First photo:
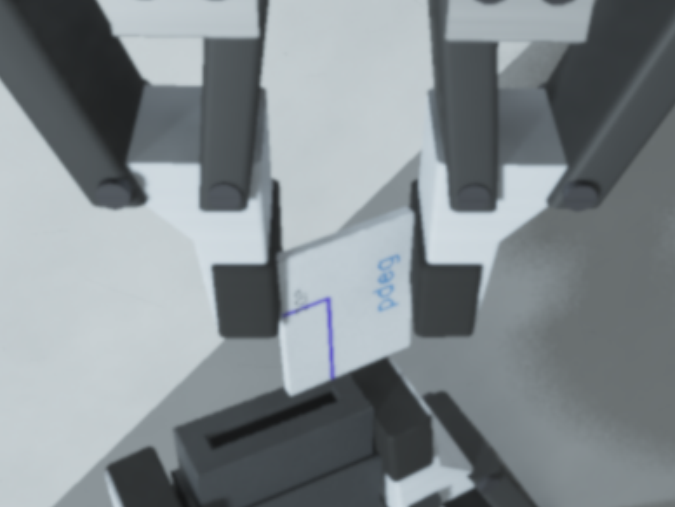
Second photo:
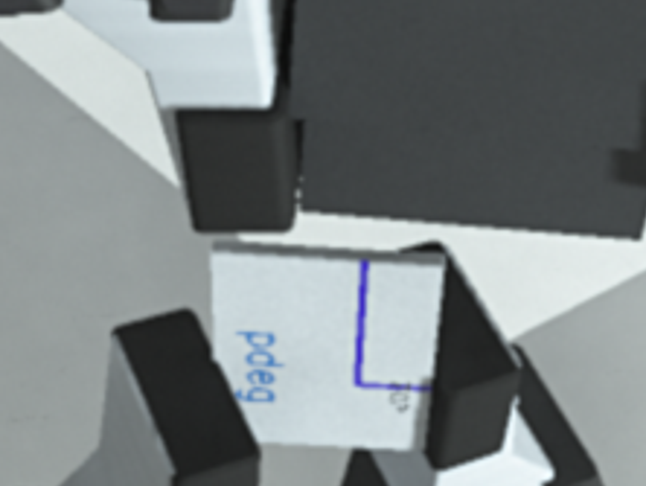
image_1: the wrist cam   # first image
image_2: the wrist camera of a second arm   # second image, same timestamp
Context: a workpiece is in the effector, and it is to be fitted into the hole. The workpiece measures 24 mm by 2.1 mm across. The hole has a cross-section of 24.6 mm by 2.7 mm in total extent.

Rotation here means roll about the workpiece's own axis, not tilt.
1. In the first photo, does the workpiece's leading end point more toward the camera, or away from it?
Away
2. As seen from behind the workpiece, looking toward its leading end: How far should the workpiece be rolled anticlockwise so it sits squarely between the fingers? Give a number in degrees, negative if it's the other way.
-27
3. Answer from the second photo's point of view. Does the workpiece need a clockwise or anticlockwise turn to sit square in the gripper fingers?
Anticlockwise
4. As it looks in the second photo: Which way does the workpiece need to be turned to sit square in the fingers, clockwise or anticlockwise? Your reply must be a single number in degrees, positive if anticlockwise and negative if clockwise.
27
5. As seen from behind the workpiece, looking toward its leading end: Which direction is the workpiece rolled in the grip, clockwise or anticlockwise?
Anticlockwise
